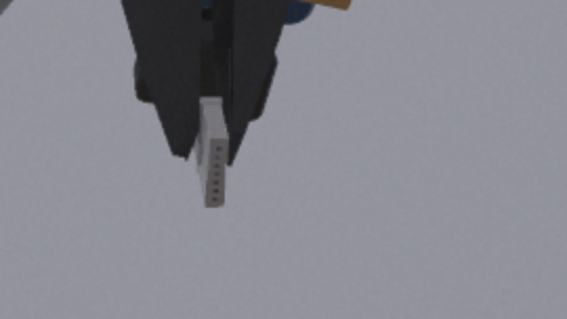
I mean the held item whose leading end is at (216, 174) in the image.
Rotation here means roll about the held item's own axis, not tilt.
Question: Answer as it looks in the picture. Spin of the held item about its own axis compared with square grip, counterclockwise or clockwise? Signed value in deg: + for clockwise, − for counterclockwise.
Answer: -12
